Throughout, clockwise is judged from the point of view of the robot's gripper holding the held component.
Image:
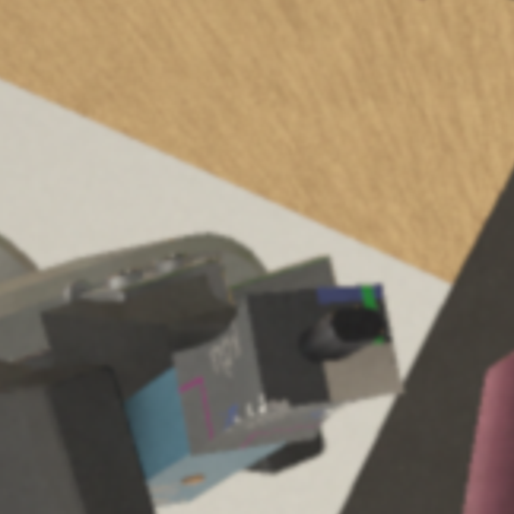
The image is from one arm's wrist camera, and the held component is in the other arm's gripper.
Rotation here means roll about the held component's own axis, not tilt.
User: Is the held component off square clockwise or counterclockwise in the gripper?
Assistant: counterclockwise
